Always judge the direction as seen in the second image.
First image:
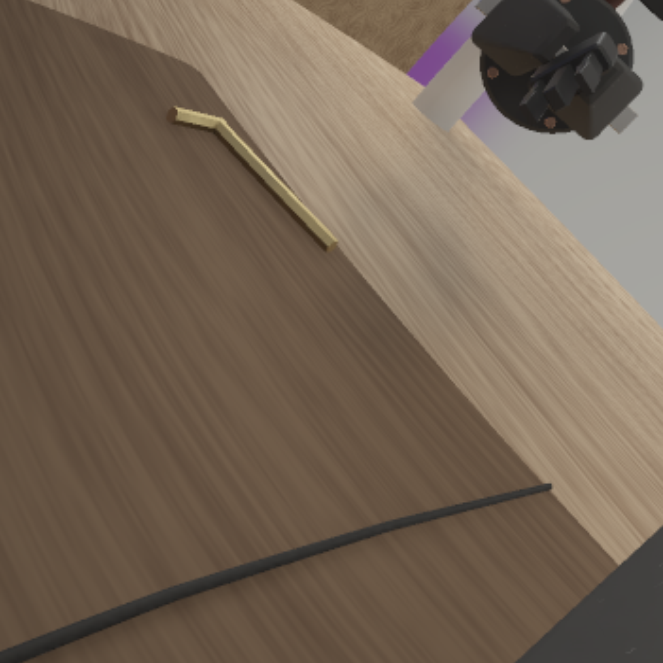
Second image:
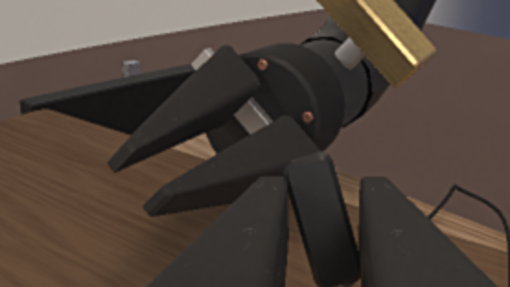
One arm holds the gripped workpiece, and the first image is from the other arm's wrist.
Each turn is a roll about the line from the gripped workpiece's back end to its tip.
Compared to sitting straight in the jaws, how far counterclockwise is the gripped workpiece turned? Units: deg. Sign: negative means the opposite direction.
16
